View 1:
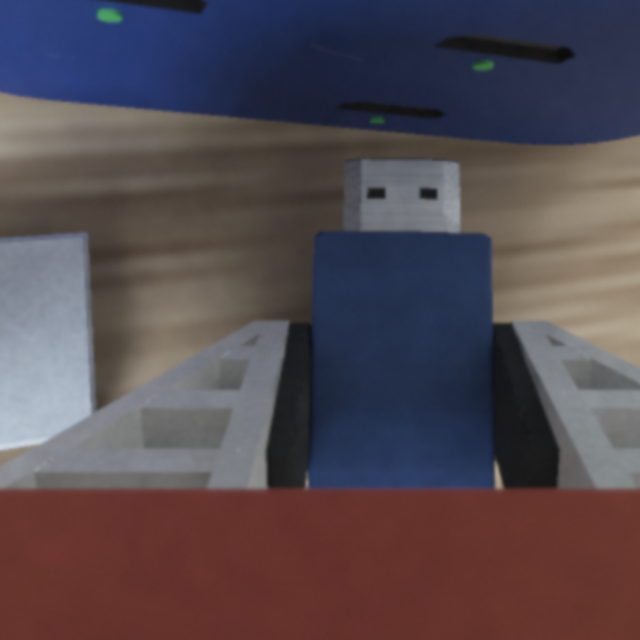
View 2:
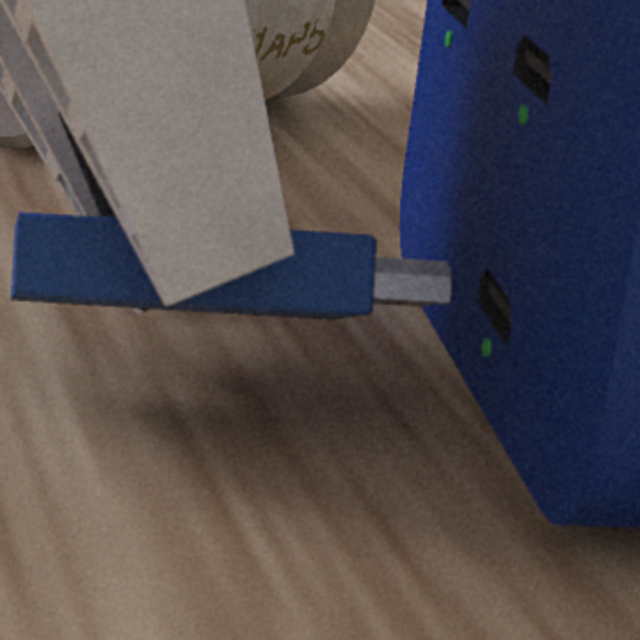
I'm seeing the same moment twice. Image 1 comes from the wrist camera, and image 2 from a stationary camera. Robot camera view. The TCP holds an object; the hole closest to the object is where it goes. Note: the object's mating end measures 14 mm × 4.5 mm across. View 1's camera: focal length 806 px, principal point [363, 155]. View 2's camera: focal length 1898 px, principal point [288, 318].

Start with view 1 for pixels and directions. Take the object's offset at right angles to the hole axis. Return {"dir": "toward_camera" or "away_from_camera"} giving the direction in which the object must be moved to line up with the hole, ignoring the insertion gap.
{"dir": "away_from_camera"}

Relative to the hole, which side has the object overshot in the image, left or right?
Right

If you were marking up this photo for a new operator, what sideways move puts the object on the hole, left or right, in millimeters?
Left, 0.9 mm
